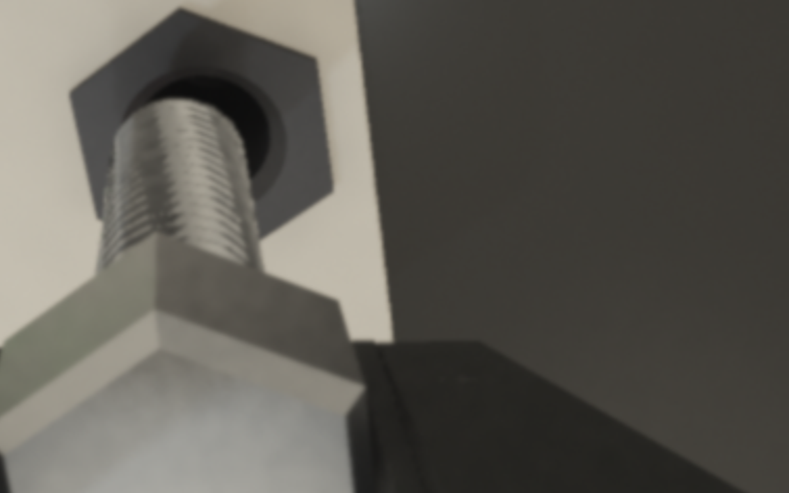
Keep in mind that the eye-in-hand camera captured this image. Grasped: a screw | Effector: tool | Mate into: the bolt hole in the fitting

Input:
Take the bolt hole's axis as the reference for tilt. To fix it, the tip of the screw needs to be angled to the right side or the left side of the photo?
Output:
It needs to be angled to the right side.

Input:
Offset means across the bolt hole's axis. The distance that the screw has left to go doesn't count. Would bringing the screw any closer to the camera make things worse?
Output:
Yes

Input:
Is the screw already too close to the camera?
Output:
Yes

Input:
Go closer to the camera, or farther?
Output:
Farther.

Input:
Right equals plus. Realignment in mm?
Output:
2.8 mm

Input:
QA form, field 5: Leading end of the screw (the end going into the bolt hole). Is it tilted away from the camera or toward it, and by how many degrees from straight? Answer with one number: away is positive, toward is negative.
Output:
7°
